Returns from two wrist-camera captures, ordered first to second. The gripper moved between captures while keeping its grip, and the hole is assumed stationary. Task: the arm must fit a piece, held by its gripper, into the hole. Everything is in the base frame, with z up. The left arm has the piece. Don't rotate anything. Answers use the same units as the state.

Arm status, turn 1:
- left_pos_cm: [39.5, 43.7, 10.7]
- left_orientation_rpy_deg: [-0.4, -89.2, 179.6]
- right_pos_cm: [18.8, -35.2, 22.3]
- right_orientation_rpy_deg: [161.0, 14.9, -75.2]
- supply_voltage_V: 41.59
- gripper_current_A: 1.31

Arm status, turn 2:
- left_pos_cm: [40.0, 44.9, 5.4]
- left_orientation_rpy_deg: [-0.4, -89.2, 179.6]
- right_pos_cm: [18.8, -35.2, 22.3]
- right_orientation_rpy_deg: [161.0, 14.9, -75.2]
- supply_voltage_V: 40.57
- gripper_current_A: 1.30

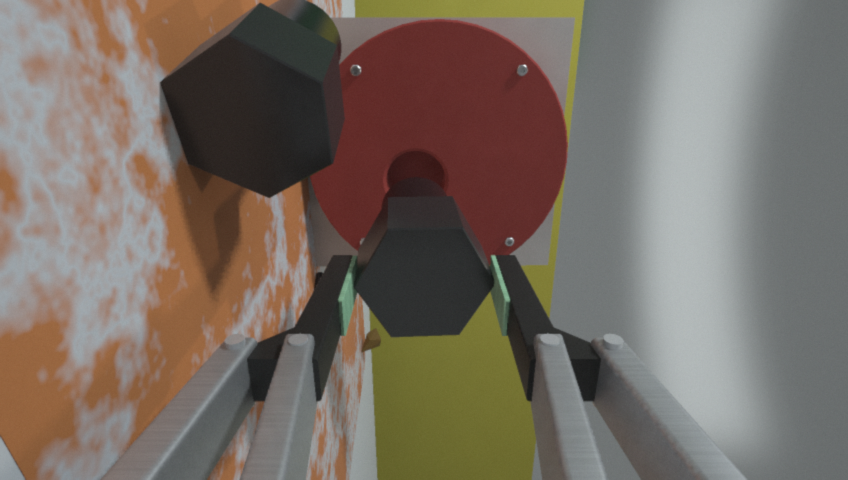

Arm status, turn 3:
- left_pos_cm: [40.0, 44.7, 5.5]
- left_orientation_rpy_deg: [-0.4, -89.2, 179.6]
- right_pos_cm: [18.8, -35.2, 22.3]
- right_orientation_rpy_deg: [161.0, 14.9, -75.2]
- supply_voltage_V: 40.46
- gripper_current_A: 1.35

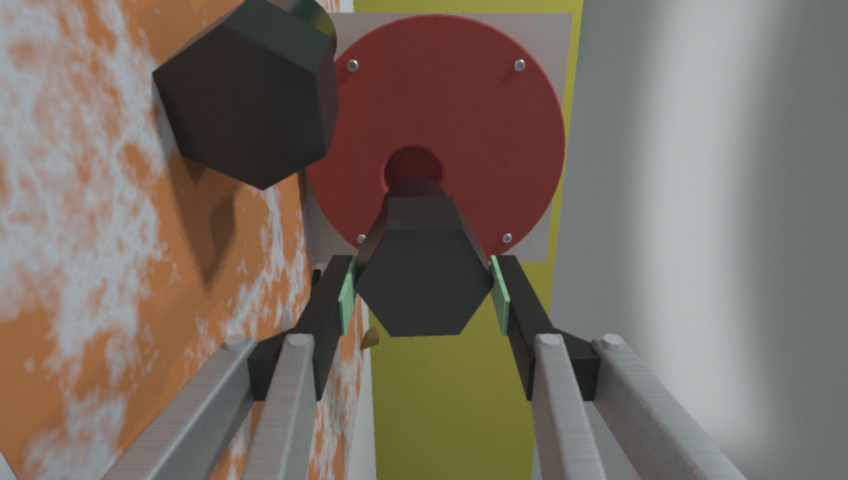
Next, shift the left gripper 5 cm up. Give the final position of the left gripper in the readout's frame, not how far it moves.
[40.0, 44.7, 10.5]
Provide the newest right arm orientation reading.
[161.0, 14.9, -75.2]
